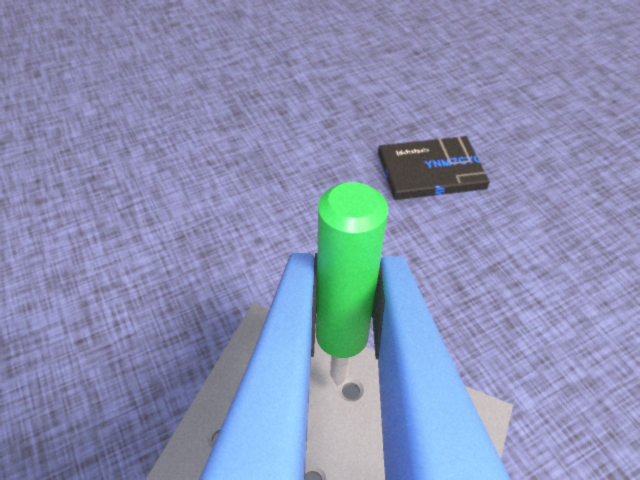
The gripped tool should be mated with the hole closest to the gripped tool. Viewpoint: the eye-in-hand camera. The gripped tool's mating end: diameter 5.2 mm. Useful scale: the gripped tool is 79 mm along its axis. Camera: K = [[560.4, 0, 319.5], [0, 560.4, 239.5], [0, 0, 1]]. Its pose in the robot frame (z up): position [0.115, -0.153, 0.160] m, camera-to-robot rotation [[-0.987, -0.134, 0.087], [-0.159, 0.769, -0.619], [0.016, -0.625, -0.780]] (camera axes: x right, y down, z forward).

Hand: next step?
Swing the gripped tool's tail end 2 degrees to the near side, pivoting on its lower end. Shift the gripped tool 4 mm right and 2 mm to the far side. Then push it straight in.
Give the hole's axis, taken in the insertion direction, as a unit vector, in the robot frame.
[0.00, 0.00, -1.00]
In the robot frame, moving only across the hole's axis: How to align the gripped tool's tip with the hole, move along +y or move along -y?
-y
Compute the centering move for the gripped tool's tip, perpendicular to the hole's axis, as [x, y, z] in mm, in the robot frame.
[-4.1, -2.1, 0.0]
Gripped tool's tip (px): [337, 385]
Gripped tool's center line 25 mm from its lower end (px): [341, 342]
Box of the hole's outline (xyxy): [342, 380, 360, 398]
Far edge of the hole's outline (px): [352, 381]
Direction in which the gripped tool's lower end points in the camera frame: [-0.01, 0.65, 0.76]
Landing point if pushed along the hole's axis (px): [337, 393]
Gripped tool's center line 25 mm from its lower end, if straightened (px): [341, 345]
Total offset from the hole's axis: 5 mm
